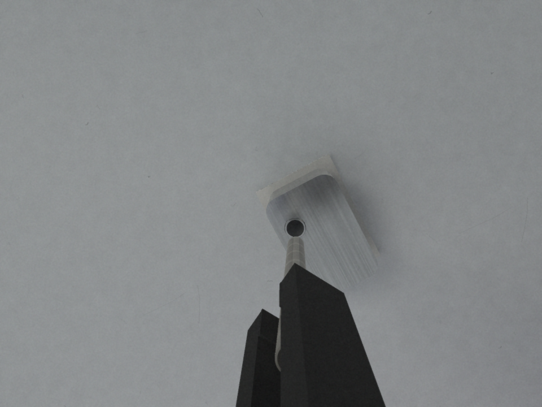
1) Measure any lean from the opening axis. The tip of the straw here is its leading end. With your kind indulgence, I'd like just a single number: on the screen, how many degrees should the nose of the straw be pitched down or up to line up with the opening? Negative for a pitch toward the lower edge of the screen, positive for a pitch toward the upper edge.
+5°

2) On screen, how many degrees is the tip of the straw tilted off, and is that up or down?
5°, down

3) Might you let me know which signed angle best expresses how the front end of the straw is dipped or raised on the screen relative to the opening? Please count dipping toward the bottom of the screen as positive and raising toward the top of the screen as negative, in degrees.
+5°

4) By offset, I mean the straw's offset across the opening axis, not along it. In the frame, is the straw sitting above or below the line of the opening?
Below

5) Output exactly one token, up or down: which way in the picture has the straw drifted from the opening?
down
